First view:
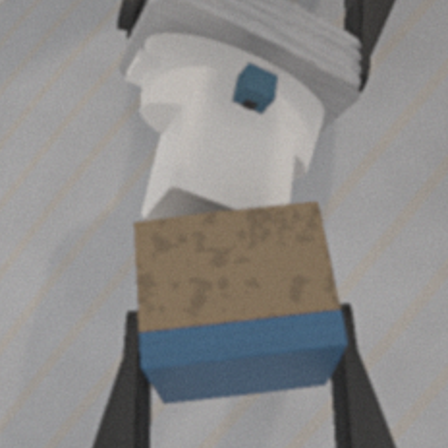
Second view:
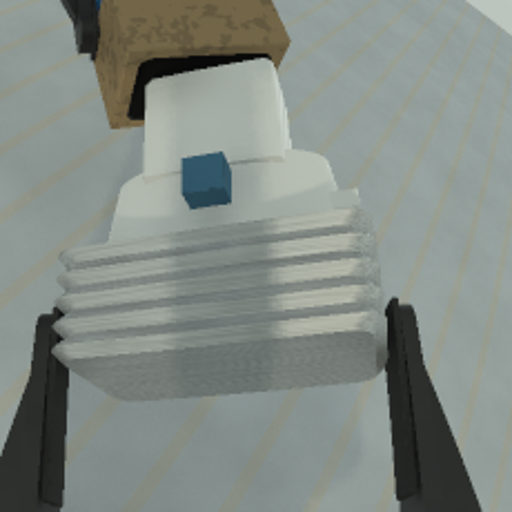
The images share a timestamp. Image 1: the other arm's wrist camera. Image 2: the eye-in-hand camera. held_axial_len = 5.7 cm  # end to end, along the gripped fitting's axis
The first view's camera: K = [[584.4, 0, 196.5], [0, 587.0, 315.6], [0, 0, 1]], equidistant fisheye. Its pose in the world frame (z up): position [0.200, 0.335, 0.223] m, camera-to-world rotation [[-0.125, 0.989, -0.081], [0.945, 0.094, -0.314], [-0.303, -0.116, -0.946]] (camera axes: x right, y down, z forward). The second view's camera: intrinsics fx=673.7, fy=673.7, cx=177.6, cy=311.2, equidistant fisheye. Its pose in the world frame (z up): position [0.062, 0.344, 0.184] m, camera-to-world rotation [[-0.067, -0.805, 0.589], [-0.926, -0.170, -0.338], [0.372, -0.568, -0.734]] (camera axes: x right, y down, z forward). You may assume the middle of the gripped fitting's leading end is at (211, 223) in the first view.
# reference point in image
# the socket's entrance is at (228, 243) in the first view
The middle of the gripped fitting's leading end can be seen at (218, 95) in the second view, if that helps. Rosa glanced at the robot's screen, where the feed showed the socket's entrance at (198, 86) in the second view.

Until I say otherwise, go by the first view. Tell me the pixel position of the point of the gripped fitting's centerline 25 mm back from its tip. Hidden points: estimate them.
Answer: (229, 124)

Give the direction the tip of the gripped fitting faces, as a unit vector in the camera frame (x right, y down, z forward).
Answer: [-0.17, 0.93, -0.32]

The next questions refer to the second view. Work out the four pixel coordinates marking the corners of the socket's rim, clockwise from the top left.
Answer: (141, 60), (272, 54), (245, 110), (127, 120)

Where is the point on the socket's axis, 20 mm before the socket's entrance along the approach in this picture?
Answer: (225, 168)

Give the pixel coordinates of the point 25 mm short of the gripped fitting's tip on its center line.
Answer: (222, 200)

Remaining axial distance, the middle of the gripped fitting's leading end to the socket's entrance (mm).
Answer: 4 mm

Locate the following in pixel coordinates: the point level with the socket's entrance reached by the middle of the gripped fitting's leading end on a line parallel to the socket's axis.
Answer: (213, 80)

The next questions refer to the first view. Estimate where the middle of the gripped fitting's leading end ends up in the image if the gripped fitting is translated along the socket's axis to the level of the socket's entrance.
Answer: (213, 240)

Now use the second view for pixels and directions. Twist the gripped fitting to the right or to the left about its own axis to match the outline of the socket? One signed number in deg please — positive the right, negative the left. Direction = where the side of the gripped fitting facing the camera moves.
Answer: 29

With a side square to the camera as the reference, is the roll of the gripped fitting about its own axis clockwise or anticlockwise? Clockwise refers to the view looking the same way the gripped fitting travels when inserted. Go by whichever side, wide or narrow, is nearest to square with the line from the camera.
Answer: anticlockwise

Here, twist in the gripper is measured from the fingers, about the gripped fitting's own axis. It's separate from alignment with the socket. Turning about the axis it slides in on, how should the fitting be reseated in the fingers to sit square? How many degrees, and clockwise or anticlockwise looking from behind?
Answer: 13 degrees clockwise

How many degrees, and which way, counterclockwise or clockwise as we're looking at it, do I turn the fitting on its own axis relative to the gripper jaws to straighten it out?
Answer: 13 degrees clockwise

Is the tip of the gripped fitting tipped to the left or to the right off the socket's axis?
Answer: right

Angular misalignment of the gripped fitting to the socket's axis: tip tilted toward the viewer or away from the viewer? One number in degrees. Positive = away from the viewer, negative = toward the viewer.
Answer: 8

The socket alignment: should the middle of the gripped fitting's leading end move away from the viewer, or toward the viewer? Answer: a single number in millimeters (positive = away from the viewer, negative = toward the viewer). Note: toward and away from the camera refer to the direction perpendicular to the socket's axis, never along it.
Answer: 1
